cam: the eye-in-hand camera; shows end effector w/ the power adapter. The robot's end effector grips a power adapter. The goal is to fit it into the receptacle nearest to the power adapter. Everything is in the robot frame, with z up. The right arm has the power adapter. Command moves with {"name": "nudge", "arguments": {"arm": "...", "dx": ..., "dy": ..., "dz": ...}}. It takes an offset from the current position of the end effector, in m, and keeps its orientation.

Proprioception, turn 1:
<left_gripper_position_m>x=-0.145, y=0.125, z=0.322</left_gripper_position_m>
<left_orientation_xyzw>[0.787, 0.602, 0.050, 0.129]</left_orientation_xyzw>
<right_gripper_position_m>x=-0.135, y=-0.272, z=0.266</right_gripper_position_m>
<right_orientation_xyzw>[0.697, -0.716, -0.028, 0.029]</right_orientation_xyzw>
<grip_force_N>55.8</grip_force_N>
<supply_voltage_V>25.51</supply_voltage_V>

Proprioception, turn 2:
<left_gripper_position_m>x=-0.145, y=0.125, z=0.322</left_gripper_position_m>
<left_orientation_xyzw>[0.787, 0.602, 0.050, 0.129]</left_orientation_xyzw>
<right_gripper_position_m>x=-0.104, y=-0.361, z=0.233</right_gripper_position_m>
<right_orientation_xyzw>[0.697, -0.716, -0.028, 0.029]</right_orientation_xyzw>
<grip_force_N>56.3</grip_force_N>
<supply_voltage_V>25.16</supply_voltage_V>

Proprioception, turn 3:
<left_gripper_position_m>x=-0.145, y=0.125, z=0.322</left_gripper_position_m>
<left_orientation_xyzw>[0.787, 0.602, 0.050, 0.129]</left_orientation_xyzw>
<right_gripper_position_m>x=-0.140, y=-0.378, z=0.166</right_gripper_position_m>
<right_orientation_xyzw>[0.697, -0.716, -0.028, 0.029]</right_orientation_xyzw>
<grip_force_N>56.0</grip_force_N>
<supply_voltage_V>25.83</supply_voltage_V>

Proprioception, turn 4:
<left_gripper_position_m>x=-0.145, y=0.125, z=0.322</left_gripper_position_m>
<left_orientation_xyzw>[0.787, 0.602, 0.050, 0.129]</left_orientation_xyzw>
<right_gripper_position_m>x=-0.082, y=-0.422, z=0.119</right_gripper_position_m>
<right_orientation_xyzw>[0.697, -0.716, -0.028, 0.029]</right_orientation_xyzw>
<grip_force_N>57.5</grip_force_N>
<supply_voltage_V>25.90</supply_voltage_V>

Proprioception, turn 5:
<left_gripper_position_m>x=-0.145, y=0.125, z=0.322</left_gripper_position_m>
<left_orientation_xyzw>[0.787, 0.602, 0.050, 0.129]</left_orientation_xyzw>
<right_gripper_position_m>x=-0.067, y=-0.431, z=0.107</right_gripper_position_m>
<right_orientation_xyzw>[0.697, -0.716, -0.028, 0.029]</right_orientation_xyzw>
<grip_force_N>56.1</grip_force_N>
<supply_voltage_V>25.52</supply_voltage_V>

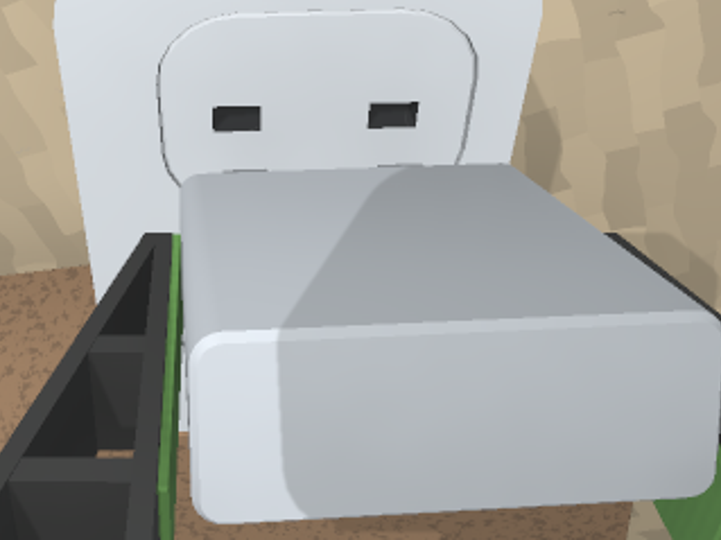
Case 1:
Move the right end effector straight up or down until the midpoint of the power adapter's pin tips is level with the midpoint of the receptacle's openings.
{"name": "nudge", "arguments": {"arm": "right", "dx": 0.000, "dy": 0.000, "dz": -0.004}}
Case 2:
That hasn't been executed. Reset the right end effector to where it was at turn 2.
{"name": "nudge", "arguments": {"arm": "right", "dx": -0.037, "dy": 0.070, "dz": 0.126}}
